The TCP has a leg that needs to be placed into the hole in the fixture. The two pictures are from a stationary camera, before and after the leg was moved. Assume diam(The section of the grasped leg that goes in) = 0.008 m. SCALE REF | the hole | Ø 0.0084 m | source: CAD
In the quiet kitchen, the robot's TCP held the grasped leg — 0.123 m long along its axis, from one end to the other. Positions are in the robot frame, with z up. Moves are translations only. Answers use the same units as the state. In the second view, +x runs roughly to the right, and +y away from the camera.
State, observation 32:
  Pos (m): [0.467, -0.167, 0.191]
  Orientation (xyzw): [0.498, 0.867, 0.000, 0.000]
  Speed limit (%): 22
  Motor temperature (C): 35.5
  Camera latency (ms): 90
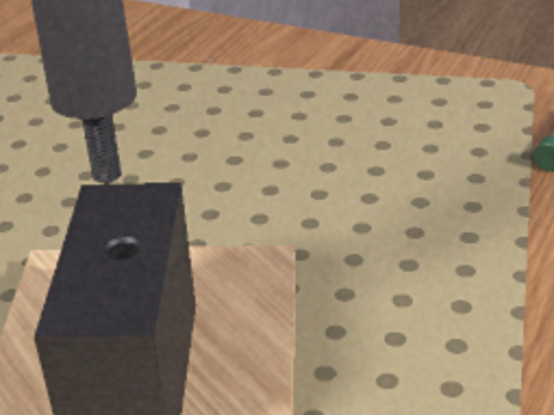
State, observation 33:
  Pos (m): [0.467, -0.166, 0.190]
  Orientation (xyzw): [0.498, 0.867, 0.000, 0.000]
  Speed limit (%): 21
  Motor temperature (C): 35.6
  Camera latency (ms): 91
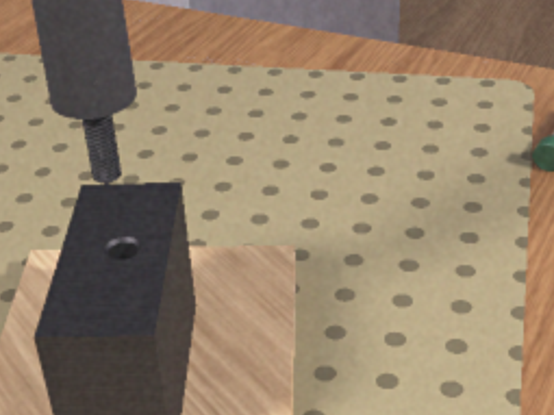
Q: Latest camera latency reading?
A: 91 ms

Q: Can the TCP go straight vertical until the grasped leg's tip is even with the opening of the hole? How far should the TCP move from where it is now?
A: [0.000, 0.000, -0.021]

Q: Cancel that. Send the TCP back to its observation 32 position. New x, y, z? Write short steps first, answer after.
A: Now at [0.467, -0.166, 0.190]
Move by [0.000, -0.001, 0.001]
x: 0.467 + 0.000 = 0.467
y: -0.166 - 0.001 = -0.167
z: 0.190 + 0.001 = 0.191
Answer: [0.467, -0.167, 0.191]
